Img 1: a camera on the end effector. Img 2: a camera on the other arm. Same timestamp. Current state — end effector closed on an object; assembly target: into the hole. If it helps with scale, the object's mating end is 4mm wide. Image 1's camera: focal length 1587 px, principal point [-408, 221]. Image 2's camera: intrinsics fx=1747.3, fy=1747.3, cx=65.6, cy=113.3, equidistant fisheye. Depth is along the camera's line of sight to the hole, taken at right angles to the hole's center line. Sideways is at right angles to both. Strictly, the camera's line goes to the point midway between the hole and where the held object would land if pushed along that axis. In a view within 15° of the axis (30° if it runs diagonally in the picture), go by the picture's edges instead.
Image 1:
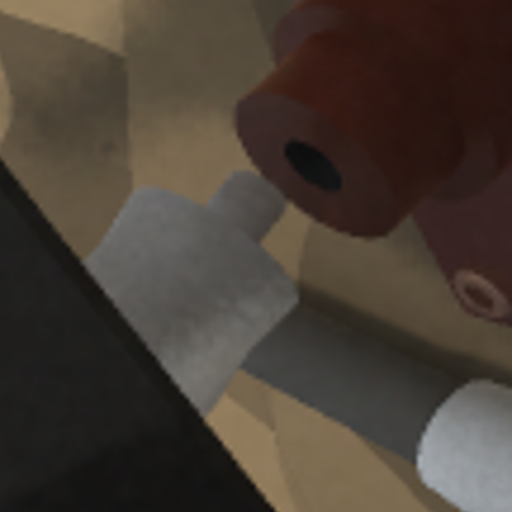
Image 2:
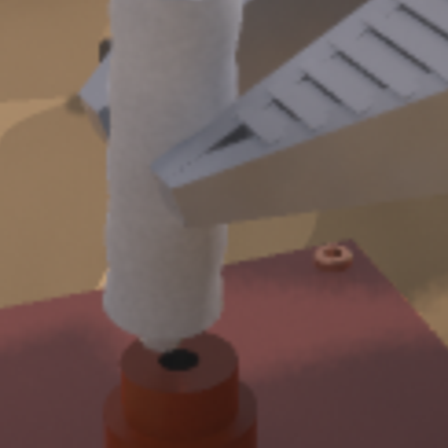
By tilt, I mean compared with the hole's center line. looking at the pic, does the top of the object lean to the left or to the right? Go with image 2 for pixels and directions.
right
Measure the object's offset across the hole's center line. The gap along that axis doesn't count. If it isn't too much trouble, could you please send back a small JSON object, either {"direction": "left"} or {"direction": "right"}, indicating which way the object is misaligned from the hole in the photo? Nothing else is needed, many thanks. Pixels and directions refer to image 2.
{"direction": "left"}
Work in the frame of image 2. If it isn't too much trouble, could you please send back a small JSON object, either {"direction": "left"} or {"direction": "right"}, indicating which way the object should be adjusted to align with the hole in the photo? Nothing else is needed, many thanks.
{"direction": "right"}
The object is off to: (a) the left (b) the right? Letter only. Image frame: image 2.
a
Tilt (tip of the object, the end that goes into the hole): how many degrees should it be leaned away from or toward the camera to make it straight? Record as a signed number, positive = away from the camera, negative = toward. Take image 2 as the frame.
-7°
